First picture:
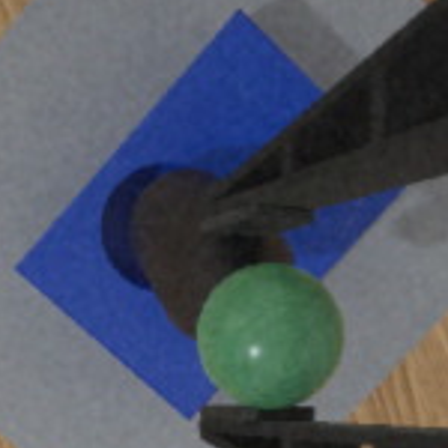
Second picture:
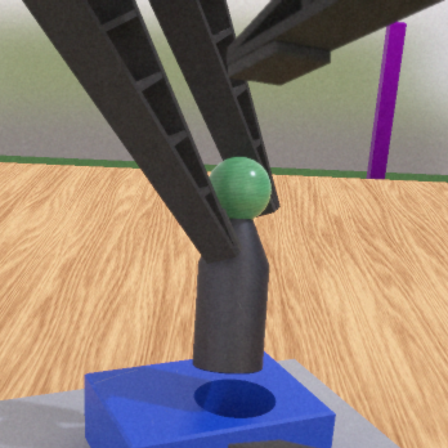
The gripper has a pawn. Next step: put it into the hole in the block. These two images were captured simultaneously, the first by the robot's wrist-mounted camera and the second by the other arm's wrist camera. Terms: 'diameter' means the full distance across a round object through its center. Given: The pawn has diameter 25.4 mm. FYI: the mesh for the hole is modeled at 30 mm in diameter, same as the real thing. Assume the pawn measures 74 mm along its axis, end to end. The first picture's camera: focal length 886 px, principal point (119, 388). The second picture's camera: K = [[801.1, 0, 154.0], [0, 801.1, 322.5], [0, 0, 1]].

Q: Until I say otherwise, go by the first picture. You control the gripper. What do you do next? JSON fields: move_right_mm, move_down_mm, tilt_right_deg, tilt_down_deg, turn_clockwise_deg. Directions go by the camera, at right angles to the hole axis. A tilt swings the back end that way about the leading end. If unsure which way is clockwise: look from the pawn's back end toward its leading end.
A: {"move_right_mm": -3.4, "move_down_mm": 1.0, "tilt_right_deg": -6, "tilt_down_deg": -14, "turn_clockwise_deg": 0}
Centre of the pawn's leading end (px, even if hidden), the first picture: (185, 226)
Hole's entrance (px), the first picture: (164, 228)
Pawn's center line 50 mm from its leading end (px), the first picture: (247, 306)
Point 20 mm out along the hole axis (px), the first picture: (173, 232)
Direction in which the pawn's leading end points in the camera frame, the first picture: [-0.14, -0.43, 0.89]
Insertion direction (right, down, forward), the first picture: [-0.04, -0.21, 0.98]
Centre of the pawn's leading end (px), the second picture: (227, 367)
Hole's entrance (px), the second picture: (234, 397)
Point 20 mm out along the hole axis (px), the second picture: (238, 348)
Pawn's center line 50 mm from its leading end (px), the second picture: (236, 227)
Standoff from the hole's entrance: 12 mm
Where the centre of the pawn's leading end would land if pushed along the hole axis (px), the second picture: (225, 396)
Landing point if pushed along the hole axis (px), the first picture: (179, 224)
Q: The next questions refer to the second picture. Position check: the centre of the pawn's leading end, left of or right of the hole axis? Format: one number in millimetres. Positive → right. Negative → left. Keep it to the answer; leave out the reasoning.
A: -4
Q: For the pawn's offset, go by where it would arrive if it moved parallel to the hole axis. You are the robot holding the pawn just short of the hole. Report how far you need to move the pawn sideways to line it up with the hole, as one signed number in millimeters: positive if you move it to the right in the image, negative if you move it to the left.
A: +4 mm
